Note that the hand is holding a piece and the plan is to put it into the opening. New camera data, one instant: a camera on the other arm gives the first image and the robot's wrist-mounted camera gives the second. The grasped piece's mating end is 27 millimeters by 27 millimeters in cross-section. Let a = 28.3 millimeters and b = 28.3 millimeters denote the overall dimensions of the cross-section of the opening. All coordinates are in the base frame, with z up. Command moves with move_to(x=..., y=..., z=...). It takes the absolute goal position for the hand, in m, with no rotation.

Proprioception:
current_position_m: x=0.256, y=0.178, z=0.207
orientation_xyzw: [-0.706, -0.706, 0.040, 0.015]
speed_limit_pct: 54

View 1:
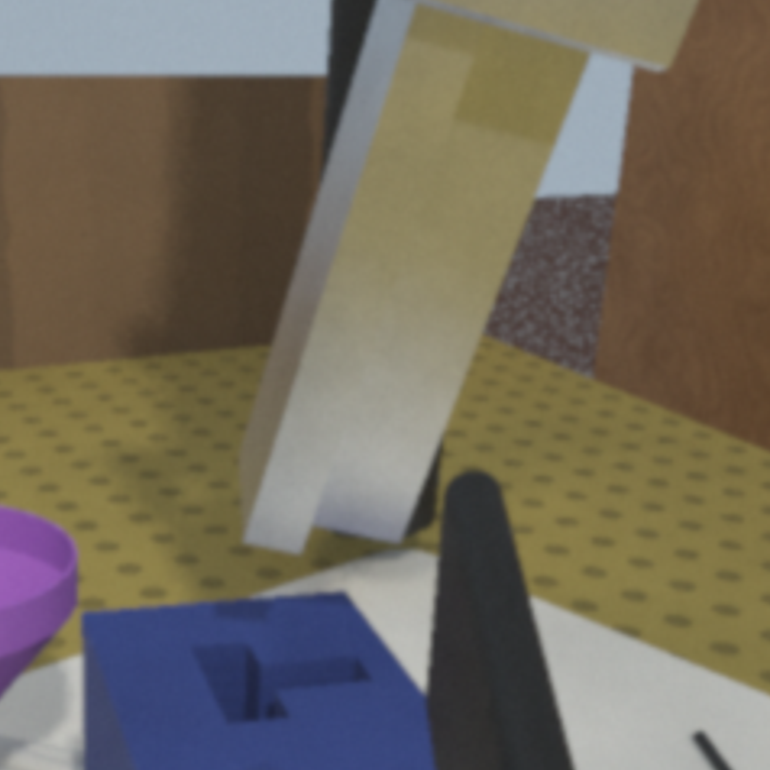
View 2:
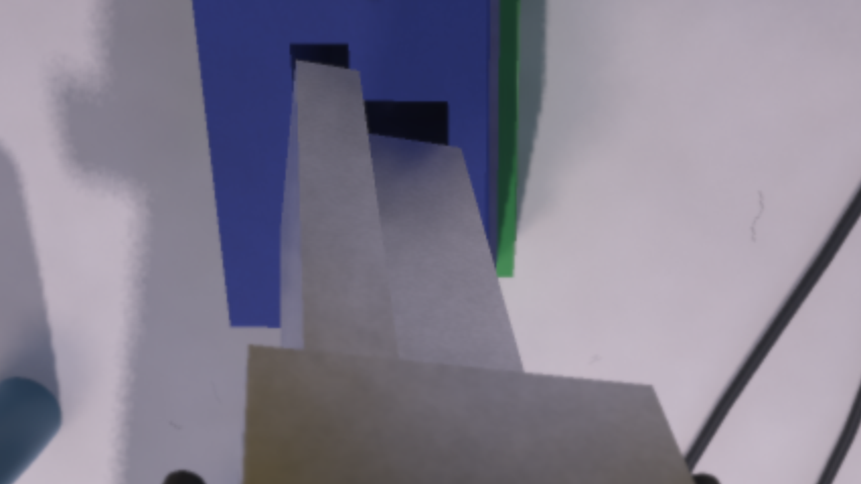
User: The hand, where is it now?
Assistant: x=0.256, y=0.178, z=0.207
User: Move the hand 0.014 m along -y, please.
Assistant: move_to(x=0.256, y=0.164, z=0.207)
